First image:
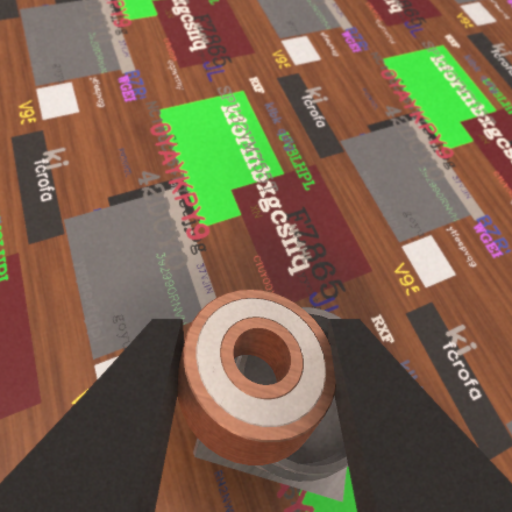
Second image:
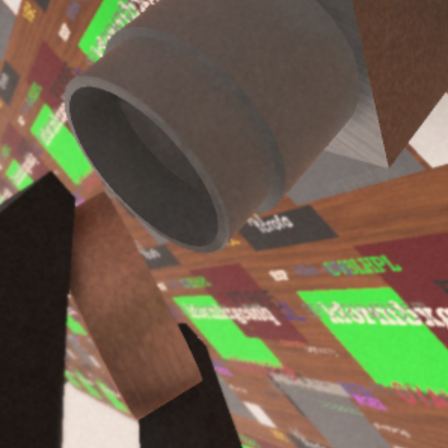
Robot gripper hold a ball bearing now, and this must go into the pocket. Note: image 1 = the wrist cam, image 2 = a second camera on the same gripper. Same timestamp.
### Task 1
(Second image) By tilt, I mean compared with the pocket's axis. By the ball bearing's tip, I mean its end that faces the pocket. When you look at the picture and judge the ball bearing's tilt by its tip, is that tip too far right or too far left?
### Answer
The tip is too far right.
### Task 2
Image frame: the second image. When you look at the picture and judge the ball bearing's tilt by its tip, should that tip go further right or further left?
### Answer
The tip should go further left.
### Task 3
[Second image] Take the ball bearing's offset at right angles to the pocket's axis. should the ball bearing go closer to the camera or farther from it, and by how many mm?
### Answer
closer to the camera, 8 mm
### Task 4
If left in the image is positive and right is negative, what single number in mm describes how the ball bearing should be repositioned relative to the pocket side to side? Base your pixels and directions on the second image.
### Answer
+15 mm
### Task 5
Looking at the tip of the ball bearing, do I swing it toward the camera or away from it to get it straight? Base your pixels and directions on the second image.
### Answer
Away
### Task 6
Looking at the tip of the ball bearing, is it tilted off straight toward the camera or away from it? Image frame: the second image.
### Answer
Toward
